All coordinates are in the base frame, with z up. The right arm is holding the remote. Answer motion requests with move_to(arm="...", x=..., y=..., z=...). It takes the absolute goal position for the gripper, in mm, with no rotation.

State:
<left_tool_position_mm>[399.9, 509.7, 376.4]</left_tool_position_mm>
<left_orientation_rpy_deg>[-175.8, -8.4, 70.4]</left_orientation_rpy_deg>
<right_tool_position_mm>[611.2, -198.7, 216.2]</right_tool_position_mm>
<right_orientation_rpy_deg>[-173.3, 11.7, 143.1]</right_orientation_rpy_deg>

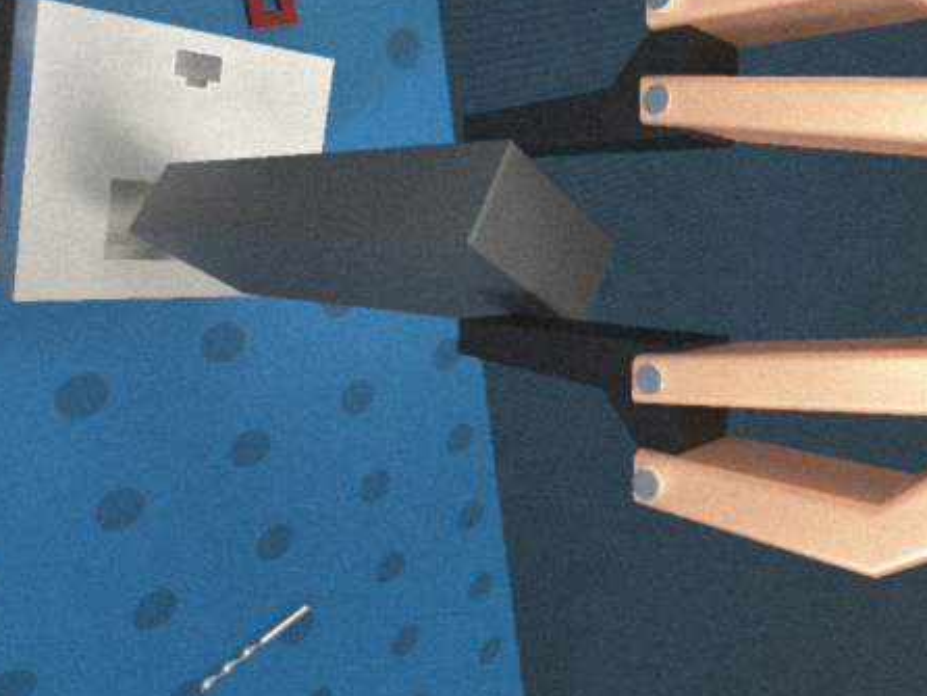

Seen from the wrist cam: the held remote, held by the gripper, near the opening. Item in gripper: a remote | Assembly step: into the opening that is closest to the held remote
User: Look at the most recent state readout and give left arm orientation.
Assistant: [-175.8, -8.4, 70.4]
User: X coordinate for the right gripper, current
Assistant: 611.2 mm
